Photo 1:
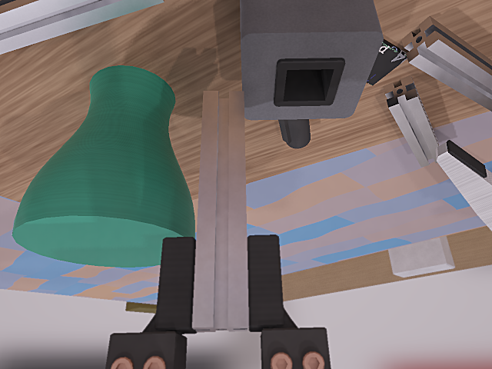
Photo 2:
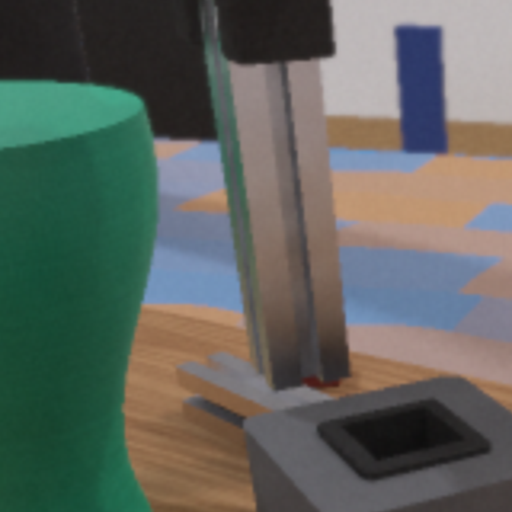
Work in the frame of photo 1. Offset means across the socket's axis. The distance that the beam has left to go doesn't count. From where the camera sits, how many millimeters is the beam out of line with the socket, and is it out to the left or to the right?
32.0 mm, to the left
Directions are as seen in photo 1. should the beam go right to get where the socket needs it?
yes
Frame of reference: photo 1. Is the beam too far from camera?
Yes
